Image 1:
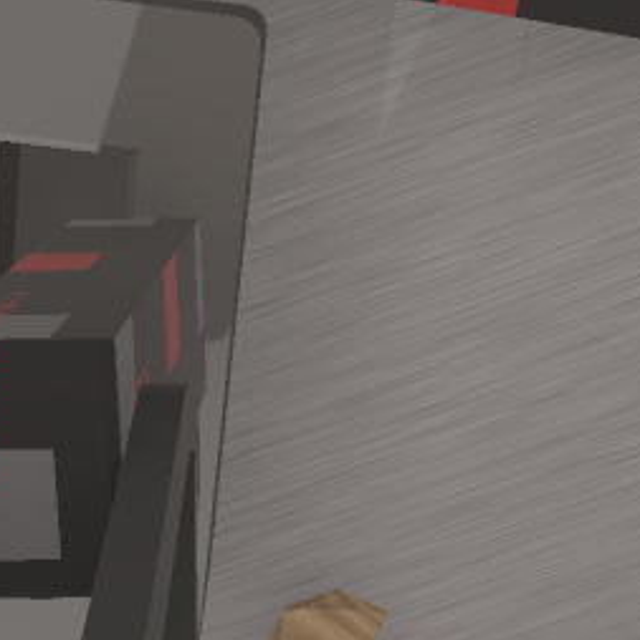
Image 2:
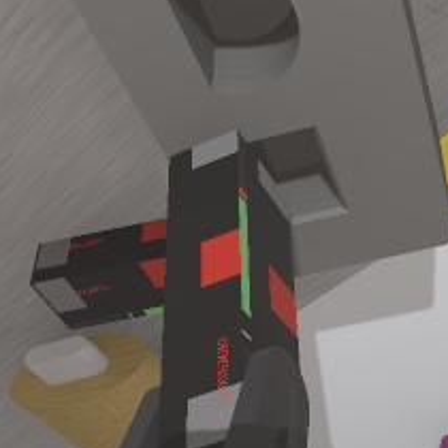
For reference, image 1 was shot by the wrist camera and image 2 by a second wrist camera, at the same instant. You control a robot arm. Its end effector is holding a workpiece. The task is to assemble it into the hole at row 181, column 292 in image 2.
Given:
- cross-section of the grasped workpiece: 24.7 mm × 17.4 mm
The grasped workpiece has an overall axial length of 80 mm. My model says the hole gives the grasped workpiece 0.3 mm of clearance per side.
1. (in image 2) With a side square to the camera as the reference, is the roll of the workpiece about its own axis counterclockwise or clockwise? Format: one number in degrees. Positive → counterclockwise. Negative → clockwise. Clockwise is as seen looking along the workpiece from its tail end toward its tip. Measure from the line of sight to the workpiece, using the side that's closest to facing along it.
+30
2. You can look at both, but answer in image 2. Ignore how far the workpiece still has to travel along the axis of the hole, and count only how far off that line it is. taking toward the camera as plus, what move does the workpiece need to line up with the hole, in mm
-2.2 mm
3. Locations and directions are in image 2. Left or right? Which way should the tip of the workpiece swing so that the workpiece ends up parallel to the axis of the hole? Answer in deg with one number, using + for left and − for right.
-3
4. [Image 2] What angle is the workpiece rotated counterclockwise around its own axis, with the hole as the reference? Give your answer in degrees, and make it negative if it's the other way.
+8
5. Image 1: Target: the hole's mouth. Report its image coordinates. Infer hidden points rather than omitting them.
[56, 239]
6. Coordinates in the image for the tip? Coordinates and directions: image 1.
[142, 304]
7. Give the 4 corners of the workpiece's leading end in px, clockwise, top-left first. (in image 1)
[81, 224], [193, 223], [200, 381], [91, 383]
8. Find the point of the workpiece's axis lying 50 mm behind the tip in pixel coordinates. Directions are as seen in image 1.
[81, 392]
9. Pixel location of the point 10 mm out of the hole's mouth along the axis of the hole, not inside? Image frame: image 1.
[45, 253]
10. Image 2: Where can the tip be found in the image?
[231, 177]
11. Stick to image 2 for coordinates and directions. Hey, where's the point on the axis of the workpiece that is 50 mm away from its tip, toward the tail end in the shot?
[234, 348]
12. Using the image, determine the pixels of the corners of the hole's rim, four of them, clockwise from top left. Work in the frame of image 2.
[238, 149], [312, 131], [342, 209], [275, 225]
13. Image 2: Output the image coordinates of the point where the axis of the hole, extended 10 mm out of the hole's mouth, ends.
[293, 210]
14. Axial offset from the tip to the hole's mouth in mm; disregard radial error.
2.4 mm
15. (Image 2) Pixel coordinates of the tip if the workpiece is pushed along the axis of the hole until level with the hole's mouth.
[231, 170]
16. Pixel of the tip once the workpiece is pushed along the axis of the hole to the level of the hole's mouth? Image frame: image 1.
[143, 300]
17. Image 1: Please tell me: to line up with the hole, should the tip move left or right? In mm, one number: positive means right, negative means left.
-11.8
